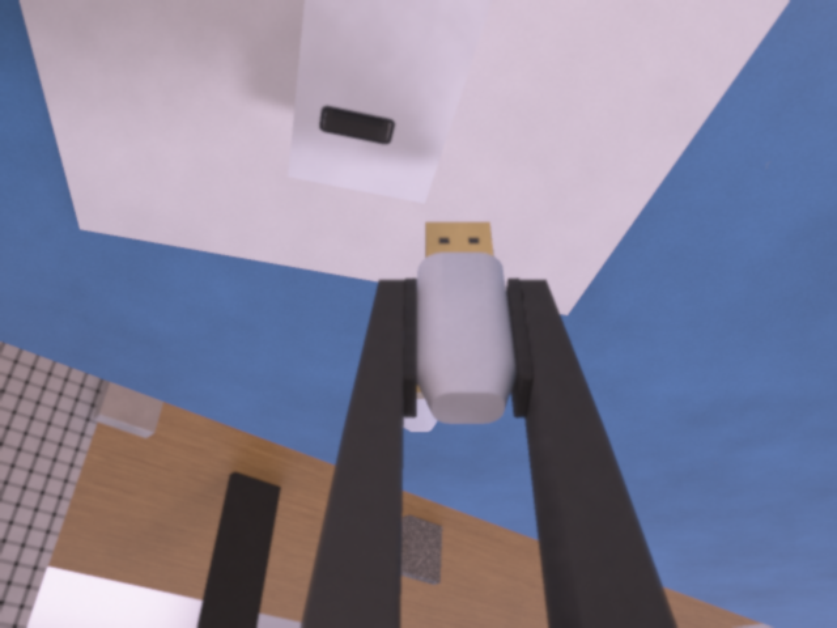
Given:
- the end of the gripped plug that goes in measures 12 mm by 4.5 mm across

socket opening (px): x=356, y=125
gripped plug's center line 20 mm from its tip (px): x=461, y=306
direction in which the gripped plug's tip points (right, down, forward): [0.00, -0.71, 0.70]
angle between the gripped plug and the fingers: 0°
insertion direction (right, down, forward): [0.05, -0.82, 0.57]
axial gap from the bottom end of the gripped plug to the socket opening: 16.9 mm
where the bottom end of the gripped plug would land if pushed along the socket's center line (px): x=459, y=166
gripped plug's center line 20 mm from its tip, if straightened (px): x=454, y=319
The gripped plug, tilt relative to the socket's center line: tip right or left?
left
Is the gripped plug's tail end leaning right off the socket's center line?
yes
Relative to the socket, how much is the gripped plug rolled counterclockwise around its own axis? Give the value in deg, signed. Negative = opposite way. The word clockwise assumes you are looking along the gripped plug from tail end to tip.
13
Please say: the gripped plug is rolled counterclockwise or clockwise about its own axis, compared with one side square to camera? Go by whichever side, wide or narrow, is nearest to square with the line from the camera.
clockwise
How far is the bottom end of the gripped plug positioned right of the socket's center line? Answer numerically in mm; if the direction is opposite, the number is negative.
20.5
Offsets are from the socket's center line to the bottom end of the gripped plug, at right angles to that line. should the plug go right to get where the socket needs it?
no
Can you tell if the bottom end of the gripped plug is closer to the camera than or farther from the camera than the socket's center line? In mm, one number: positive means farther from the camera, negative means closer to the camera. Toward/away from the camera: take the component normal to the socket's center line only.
7.9
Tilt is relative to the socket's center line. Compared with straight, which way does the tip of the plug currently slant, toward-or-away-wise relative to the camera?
Away from the camera
